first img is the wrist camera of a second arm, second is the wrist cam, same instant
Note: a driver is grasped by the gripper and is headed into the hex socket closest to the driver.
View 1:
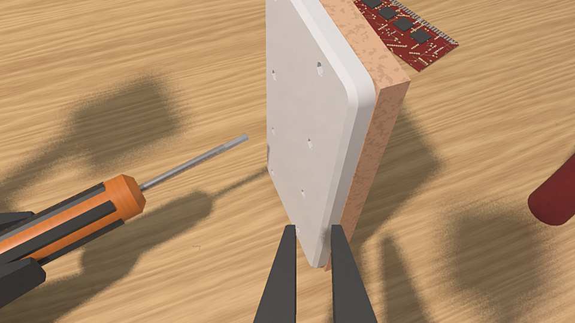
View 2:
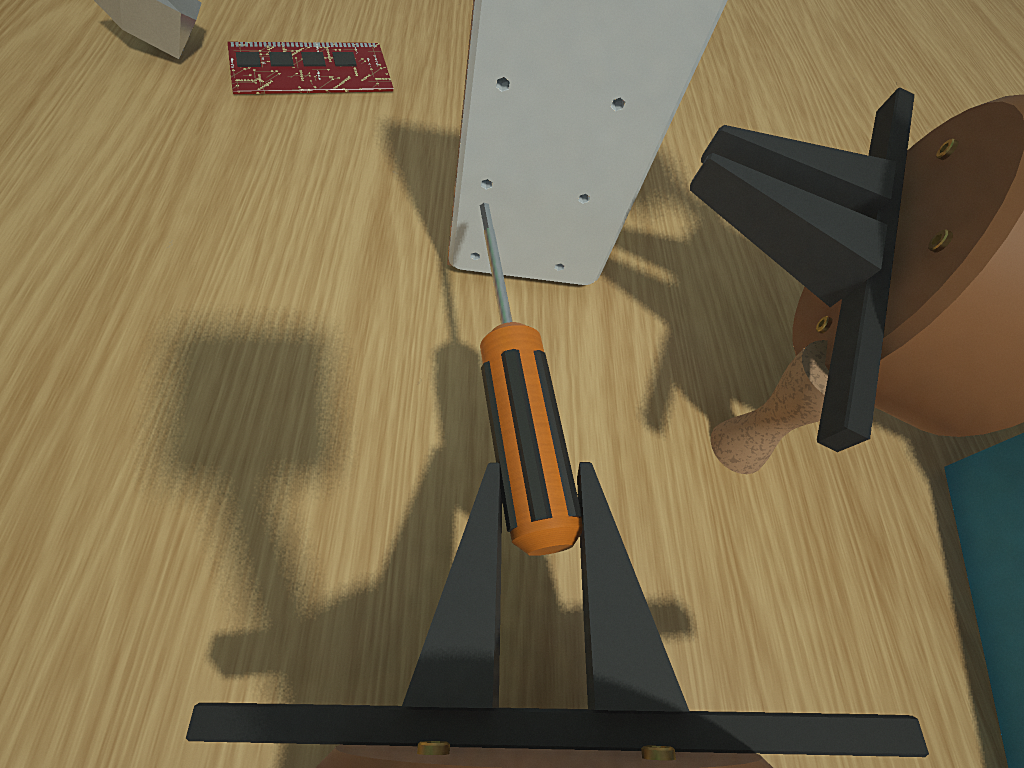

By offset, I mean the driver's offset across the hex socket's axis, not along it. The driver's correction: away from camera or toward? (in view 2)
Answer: Away from the camera.
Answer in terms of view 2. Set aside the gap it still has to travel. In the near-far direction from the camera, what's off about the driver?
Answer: It's too near the camera.
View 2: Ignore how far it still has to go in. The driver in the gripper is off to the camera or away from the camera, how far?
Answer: To the camera, 1.1 mm.
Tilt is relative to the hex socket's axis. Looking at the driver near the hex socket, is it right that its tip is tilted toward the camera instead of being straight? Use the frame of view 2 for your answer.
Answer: Yes
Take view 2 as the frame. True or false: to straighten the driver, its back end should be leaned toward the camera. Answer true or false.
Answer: true
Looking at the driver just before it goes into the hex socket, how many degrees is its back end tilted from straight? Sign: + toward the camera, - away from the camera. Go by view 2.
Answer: -3°
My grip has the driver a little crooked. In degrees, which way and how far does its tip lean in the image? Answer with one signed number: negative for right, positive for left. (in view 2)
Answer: 10°
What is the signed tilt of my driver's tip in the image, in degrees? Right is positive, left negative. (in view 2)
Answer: -10°
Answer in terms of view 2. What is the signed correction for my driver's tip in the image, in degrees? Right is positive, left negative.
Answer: 10°
